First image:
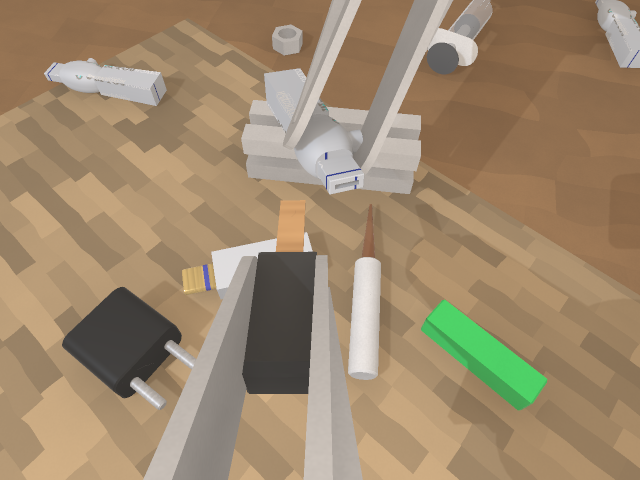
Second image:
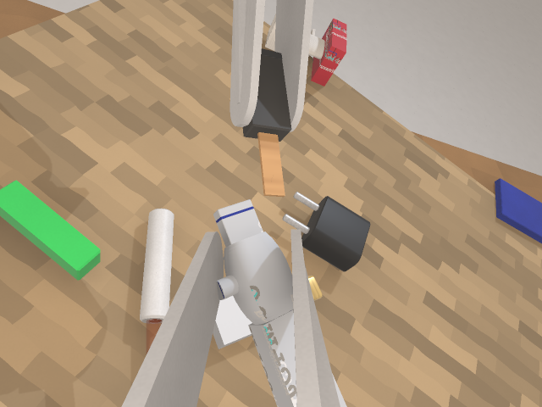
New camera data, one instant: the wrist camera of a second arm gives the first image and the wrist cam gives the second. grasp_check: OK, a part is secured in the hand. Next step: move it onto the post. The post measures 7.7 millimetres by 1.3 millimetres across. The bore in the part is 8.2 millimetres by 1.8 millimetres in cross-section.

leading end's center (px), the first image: [347, 184]
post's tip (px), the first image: [293, 201]
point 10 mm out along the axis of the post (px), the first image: [294, 181]
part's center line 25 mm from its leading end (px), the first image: [321, 144]
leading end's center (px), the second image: [231, 206]
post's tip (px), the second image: [274, 195]
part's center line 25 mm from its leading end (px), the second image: [260, 279]
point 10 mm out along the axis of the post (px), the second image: [277, 222]
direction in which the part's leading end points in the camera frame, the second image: [-0.38, -0.92, 0.12]
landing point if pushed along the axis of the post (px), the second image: [230, 190]
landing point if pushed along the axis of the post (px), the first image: [347, 196]
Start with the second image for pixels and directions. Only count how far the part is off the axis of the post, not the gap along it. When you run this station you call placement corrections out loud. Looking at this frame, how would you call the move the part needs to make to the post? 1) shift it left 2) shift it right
2
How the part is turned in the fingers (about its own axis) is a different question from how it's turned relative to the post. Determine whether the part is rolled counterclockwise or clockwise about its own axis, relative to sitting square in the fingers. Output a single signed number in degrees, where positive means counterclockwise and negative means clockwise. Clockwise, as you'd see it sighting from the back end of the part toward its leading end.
-29
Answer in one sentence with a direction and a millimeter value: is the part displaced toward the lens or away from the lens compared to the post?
It is displaced 9 mm toward the lens.
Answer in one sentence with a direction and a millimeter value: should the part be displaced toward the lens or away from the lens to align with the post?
It should be displaced 9 mm away from the lens.
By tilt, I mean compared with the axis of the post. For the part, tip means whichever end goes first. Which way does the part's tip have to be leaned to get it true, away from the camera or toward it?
Away
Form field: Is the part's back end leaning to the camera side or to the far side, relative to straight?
The back end leans 11° to the far side.
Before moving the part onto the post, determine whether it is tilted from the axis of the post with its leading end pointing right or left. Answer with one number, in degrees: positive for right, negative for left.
-17
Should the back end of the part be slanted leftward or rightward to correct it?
It should be slanted leftward.
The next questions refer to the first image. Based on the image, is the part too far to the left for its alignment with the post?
No
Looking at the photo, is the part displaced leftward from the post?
No
